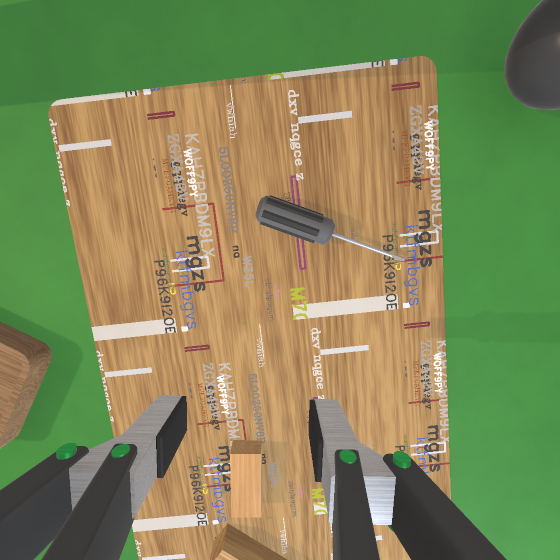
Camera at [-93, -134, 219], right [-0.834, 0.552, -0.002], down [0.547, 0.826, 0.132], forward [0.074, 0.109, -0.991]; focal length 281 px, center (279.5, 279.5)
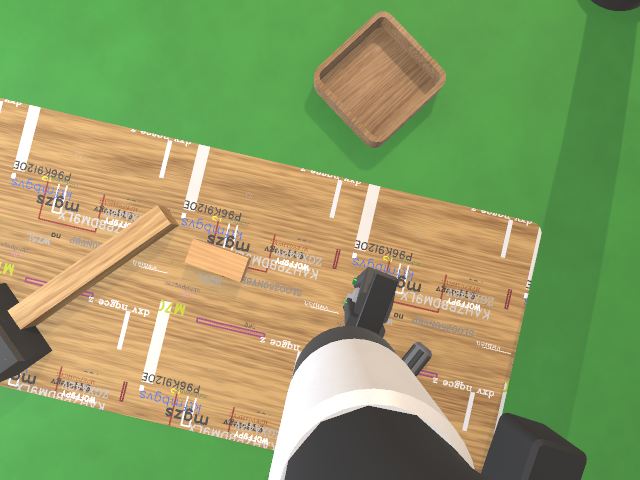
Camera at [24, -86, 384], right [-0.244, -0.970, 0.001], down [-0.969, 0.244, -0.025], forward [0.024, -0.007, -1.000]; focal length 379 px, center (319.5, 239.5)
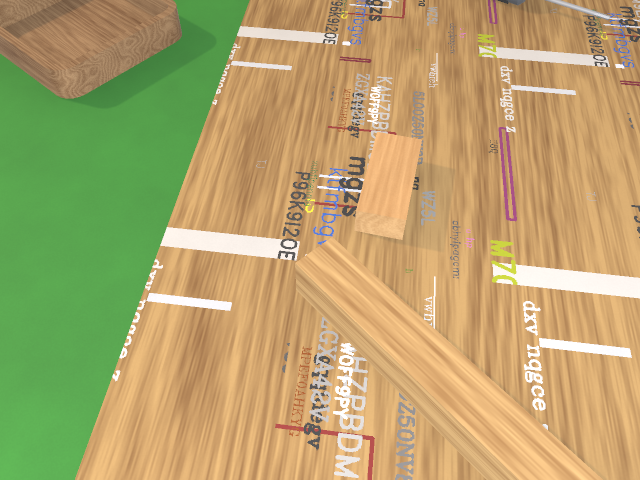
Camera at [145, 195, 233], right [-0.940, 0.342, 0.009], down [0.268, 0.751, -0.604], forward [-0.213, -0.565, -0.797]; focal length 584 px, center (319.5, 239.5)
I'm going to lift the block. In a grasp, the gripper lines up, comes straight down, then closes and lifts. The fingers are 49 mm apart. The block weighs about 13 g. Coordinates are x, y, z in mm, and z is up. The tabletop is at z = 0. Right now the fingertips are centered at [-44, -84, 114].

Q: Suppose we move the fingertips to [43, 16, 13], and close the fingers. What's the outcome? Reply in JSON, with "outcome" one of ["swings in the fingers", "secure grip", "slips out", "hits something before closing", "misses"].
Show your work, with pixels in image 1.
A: Open fingertips: [213, 487] and [273, 488]
Their height above the table: 13 mm
Way in: clear.
The fingers overlap it by 3 mm from their tips.
Width at the pads: 24 mm
Once gripped, the pads press on it head-on.
Weight: about 13 g
Center of mass: [247, 478], 5 mm horizontally from the middle of where it's gripped
The pads can hold that.
Answer: {"outcome": "secure grip"}

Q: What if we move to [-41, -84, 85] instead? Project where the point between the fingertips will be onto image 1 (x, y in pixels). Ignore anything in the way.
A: [250, 382]

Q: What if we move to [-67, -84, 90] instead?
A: [292, 359]

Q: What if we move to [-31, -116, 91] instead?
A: [193, 345]

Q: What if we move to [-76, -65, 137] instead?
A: [356, 451]

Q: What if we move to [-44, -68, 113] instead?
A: [269, 442]

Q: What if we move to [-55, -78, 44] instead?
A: [279, 347]

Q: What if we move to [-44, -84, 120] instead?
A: [246, 423]
